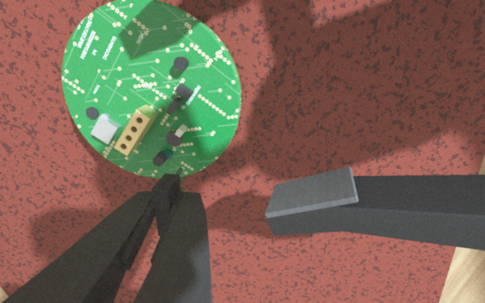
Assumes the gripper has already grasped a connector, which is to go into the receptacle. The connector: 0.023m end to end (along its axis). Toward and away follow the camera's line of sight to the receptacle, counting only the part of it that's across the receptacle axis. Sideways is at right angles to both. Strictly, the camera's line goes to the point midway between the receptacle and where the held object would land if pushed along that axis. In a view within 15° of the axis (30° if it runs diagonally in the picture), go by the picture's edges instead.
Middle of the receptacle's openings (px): (130, 134)
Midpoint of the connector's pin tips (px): (182, 184)
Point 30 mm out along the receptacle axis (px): (86, 164)
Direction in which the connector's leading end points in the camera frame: [0.09, -0.37, 0.92]
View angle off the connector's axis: 36°
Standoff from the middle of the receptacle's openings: 2.9 mm
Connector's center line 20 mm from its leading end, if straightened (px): (168, 211)
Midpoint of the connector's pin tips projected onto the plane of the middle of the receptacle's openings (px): (184, 181)
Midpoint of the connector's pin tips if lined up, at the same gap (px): (127, 136)
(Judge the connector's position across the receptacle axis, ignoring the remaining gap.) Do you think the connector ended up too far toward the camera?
No
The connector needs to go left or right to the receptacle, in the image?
Left
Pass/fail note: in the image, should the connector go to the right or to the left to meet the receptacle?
To the left
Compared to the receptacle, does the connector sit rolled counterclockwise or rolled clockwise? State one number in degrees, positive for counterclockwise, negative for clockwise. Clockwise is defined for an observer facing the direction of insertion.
37
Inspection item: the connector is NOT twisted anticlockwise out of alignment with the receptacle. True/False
False
